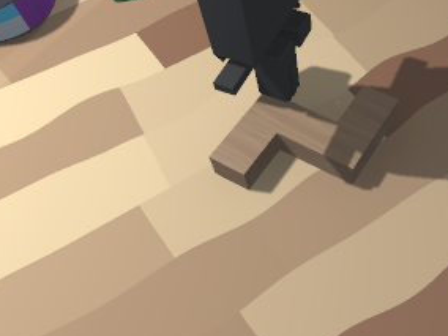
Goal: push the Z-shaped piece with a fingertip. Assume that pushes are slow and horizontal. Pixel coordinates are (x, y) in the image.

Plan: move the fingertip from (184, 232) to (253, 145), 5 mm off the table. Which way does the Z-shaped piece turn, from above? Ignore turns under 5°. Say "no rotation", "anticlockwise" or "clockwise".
clockwise
